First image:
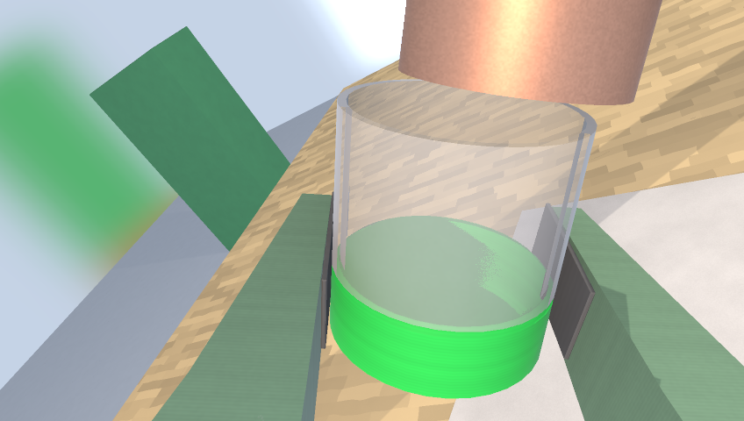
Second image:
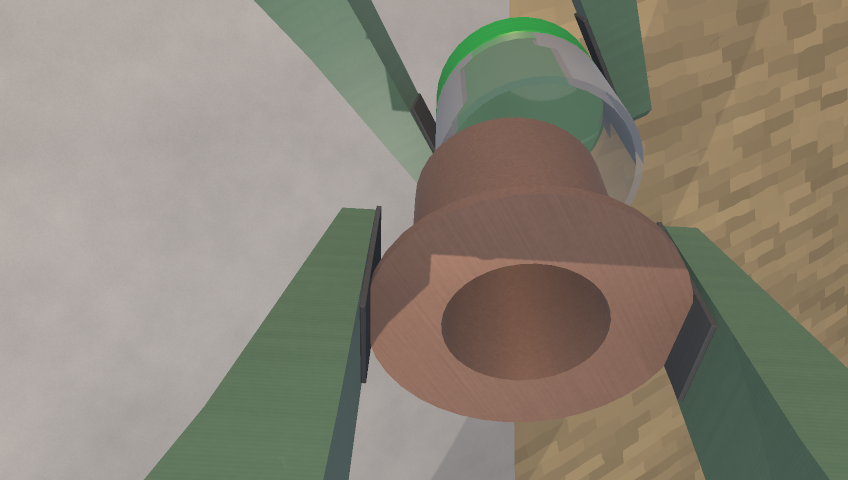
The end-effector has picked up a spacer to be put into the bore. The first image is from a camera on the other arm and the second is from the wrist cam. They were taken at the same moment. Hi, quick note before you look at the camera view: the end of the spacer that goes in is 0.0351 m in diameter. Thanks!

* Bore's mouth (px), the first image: (463, 106)
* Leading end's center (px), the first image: (510, 81)
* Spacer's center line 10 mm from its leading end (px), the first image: (524, 12)
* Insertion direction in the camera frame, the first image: [-0.06, 0.90, 0.42]
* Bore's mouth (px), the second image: (537, 176)
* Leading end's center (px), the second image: (507, 200)
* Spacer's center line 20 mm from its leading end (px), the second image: (517, 270)
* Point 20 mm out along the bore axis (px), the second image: (554, 233)
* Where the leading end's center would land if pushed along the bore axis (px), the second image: (505, 189)
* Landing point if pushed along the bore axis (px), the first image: (506, 108)

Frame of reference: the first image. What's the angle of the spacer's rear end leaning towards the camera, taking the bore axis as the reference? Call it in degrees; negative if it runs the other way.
-4

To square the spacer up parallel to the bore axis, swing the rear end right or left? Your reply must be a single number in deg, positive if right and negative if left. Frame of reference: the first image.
-1

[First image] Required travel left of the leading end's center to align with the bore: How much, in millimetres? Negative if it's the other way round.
6.6

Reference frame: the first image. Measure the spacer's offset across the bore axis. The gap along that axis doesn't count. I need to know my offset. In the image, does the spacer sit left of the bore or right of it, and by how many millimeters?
Right of it, 6.6 mm

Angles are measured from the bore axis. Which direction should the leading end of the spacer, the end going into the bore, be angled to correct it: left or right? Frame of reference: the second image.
left

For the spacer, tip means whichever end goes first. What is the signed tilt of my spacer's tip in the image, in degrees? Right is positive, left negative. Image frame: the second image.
2°

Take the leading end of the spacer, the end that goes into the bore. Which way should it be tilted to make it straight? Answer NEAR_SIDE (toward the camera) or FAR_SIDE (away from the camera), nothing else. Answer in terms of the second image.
FAR_SIDE

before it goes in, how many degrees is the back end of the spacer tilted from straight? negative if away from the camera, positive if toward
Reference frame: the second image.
-4°
